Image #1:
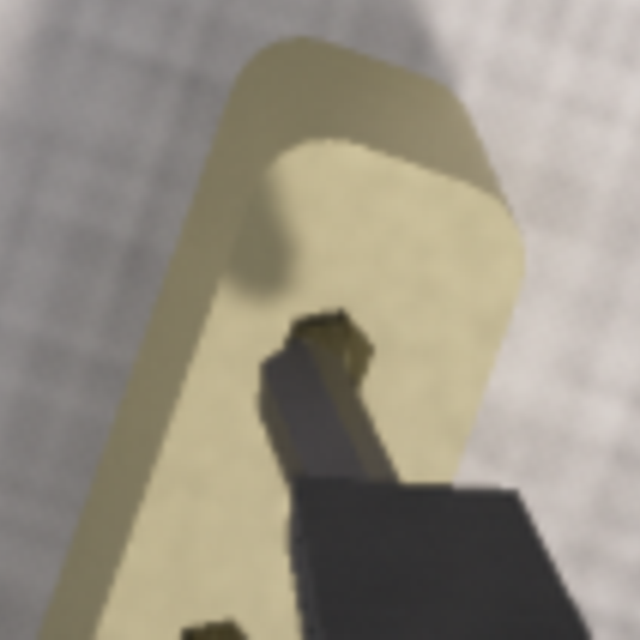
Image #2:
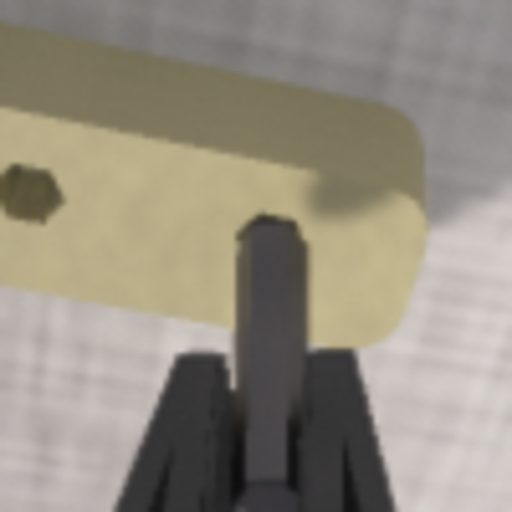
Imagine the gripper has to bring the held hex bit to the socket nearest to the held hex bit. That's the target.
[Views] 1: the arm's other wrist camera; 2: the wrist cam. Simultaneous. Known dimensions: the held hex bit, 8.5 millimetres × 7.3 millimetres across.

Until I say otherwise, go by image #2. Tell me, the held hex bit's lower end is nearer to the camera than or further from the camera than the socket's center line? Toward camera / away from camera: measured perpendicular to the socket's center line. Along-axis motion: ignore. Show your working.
Image #2: tip at (273, 243), socket at (270, 242)
Image #1: tip at (298, 381), socket at (325, 356)
Let g be the gap along the axis, d the offset away from image #2's camera, and s the offset to the right in image #2
s ≈ 0.3 mm
In image #2 it looks 0.1 mm out along the axis: 0.58 g + 0.82 d = 0.1
In image #1 it looks -2.8 mm across the axis (right is positive): 0.92 d + 0.39 s = -2.8
Solving: g = 4.7 mm, d = -3.2 mm
Answer: nearer

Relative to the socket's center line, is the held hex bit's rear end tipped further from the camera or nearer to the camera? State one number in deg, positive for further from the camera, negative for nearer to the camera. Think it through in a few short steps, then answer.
If it were straight, the held hex bit would be seen about 35° from end-on
It's seen about 45° from end-on
Its rear end leans 45 - 35 = 10° further from the camera, so its tip points nearer to the camera
Answer: 10

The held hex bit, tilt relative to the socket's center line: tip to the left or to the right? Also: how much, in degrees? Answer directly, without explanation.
left, 2°

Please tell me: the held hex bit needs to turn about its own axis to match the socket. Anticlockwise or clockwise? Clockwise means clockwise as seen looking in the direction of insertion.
clockwise
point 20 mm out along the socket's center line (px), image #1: (361, 525)
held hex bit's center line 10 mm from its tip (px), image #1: (333, 462)
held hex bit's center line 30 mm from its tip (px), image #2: (270, 443)
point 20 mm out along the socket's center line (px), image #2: (263, 346)
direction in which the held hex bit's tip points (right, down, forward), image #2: [-0.03, -0.78, 0.62]
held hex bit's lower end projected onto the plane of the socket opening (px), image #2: (274, 220)
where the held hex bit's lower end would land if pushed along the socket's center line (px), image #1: (291, 346)

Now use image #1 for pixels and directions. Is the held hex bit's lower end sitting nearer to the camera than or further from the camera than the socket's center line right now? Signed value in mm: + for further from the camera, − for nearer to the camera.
-1.4

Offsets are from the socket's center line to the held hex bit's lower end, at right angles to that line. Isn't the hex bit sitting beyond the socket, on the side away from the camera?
No

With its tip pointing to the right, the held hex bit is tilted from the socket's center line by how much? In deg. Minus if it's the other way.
-9

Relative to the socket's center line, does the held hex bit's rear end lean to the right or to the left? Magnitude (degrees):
right, 9°
